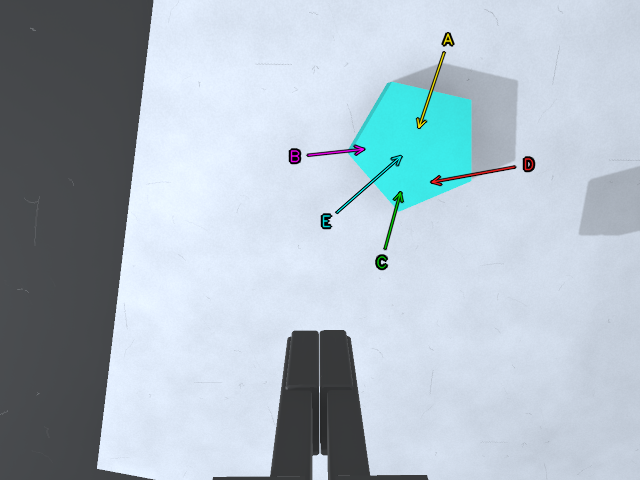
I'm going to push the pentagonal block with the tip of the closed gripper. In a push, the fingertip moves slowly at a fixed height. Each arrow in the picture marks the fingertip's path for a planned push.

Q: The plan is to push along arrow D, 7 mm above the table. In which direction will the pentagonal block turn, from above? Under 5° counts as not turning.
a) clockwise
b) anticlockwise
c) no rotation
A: a

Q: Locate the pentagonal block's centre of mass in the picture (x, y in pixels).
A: (413, 146)
